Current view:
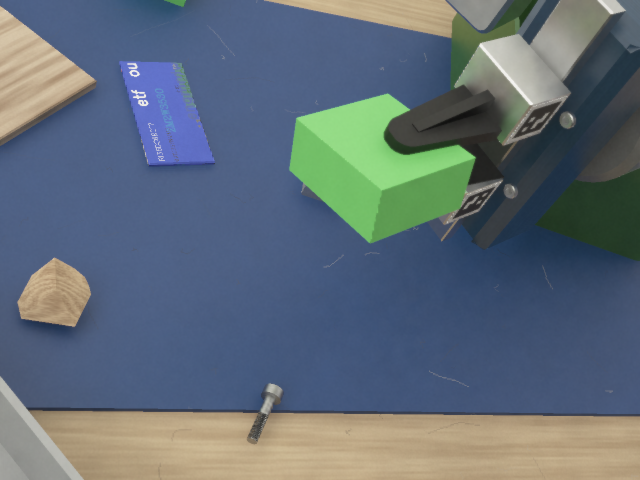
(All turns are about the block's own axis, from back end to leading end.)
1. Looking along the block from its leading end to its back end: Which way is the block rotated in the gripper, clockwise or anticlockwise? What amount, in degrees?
anticlockwise, 17.6°

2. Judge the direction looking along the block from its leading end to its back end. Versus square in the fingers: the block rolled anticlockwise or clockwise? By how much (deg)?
anticlockwise, 17.6°
